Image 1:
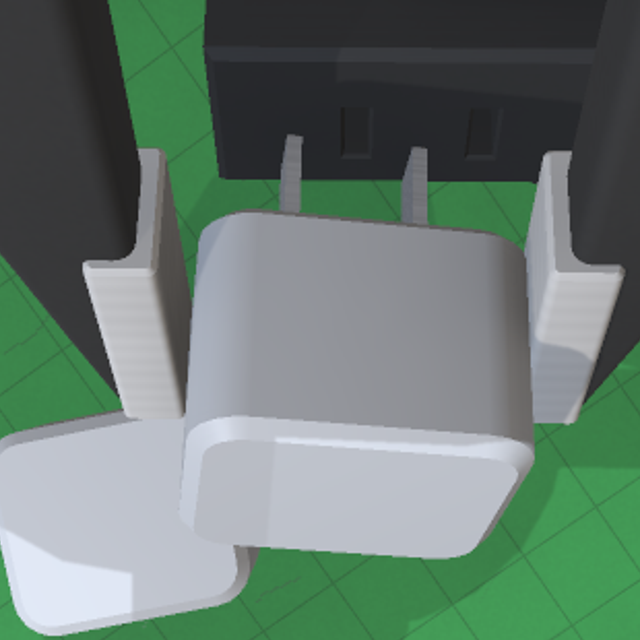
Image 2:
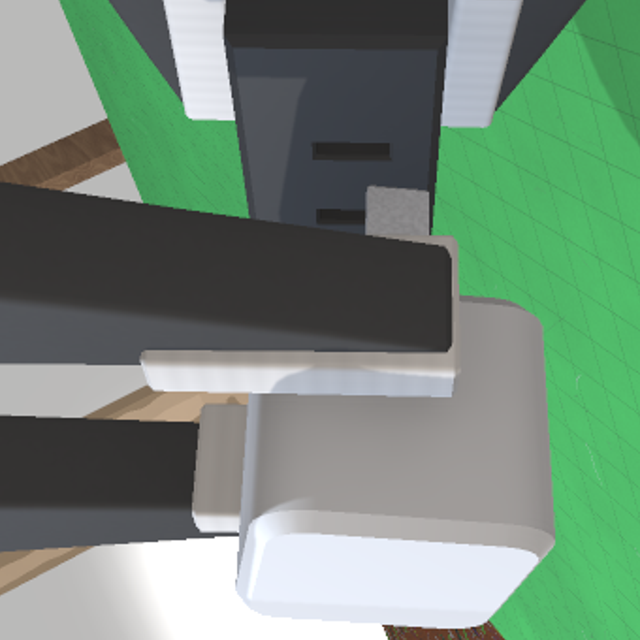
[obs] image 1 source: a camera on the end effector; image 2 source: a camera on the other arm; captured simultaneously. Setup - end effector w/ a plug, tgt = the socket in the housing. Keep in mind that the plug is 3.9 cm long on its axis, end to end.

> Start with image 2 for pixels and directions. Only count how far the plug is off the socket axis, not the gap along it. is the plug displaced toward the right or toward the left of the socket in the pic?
toward the right

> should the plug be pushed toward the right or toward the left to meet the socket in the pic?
toward the left

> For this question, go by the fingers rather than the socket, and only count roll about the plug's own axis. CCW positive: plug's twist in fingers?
-8°

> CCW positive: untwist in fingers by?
+8°

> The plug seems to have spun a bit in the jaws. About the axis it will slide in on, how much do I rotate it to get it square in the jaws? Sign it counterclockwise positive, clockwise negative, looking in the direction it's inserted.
8°

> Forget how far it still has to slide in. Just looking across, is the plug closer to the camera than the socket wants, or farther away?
farther away

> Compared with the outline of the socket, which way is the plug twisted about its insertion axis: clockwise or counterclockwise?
It's twisted clockwise.

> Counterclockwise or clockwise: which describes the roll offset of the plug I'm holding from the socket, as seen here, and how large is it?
Clockwise, 8°.
